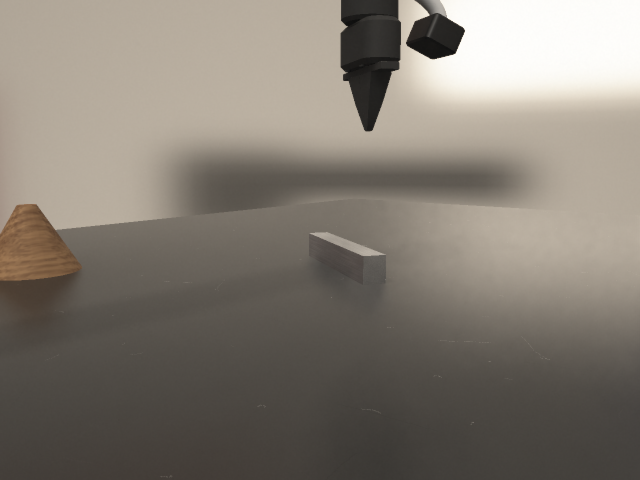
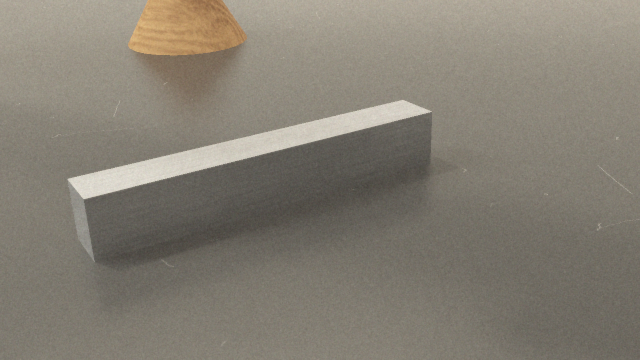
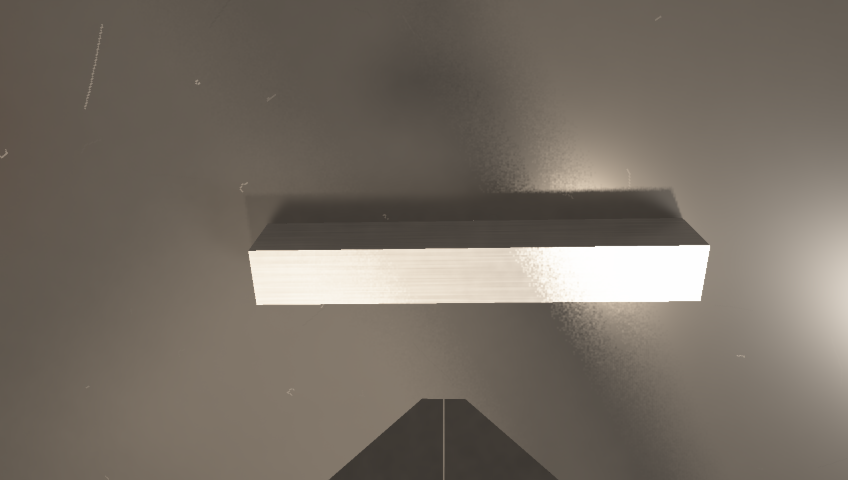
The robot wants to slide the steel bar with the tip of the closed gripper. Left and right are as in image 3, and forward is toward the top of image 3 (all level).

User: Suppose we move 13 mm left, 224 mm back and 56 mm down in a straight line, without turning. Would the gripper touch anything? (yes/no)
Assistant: no
